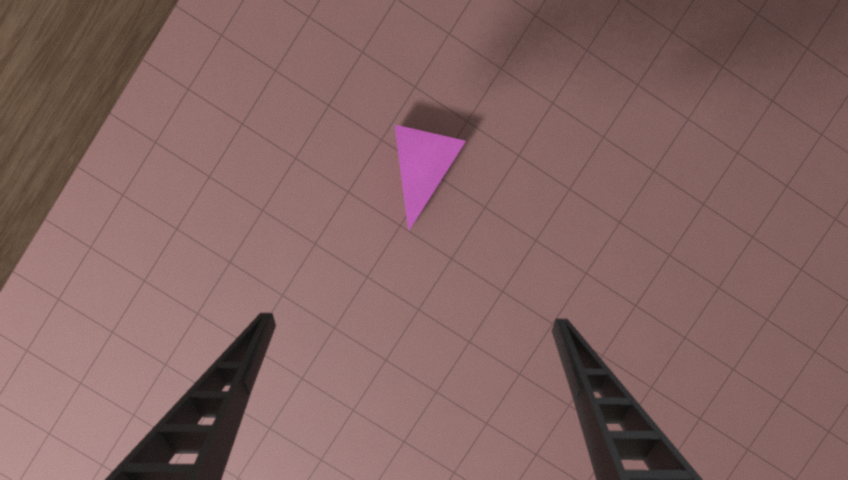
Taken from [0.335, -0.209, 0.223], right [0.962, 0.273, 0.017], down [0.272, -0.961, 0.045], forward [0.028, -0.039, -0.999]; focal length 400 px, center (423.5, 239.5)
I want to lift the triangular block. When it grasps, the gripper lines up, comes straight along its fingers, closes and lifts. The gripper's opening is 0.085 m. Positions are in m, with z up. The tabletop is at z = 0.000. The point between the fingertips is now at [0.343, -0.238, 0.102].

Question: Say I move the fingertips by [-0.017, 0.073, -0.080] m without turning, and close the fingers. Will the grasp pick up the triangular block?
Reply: No
